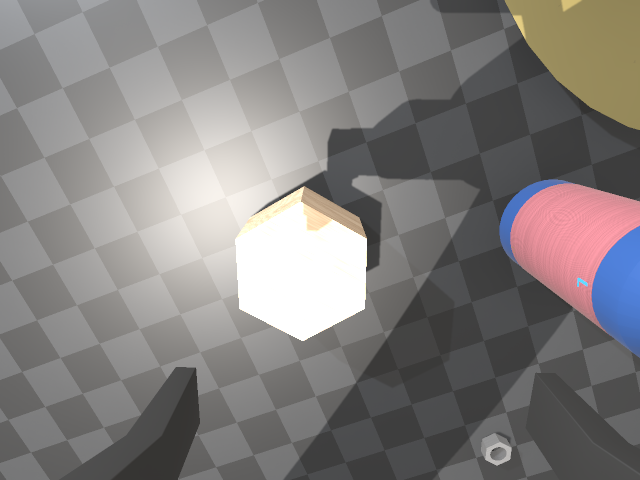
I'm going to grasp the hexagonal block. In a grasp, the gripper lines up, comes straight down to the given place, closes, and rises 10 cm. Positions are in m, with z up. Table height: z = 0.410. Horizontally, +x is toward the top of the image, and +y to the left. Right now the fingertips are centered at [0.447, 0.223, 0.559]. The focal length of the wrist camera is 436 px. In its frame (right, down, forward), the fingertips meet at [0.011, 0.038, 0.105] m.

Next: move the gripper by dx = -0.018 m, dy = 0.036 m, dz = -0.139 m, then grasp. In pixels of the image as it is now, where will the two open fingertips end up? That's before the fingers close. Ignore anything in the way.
[203, 268] and [347, 270]

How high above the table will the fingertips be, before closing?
0.011 m

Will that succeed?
No
